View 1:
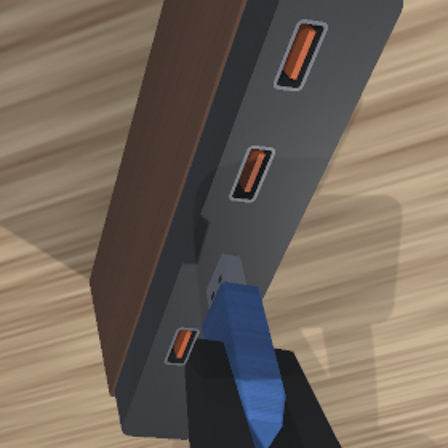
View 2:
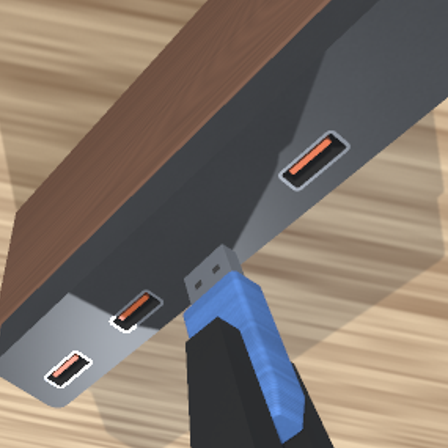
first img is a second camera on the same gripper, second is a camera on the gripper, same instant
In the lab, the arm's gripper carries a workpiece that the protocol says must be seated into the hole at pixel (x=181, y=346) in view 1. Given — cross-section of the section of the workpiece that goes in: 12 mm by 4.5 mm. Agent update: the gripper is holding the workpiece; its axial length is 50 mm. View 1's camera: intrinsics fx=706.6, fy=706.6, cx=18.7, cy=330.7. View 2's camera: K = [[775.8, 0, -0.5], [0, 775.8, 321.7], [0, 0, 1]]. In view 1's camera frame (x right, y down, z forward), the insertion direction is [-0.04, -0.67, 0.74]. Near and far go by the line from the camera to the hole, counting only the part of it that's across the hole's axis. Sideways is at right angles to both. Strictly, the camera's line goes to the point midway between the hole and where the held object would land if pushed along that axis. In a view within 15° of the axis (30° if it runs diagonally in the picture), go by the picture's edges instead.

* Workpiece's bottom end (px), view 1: [222, 273]
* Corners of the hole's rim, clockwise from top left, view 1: [179, 329], [197, 330], [183, 363], [166, 362]
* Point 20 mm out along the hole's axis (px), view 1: [197, 400]
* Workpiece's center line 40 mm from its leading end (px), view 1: [247, 400]
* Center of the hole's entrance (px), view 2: [313, 161]
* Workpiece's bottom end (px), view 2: [209, 265]
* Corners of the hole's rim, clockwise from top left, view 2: [280, 175], [330, 132], [347, 147], [297, 188]
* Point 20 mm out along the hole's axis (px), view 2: [332, 214]
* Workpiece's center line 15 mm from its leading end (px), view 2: [223, 309]
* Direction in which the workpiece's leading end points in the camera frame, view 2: [0.00, -0.66, 0.75]
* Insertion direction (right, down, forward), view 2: [0.12, -0.65, 0.75]
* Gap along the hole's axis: 6 mm
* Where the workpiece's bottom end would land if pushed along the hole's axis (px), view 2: [207, 251]
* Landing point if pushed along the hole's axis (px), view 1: [217, 260]
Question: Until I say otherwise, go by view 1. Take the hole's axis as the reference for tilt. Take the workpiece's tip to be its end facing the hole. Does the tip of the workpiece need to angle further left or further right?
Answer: Further left
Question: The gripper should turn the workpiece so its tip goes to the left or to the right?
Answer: So the tip goes to the left.
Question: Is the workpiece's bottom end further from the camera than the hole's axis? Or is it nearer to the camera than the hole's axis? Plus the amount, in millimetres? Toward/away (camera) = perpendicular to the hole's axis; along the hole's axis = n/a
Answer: Nearer, 25 mm
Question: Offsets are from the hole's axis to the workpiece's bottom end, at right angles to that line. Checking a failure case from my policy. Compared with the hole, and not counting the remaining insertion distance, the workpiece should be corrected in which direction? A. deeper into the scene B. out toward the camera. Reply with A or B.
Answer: A
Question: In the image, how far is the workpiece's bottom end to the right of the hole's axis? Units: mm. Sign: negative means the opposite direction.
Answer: +16
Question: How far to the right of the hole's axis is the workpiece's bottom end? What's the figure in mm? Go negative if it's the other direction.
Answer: +16
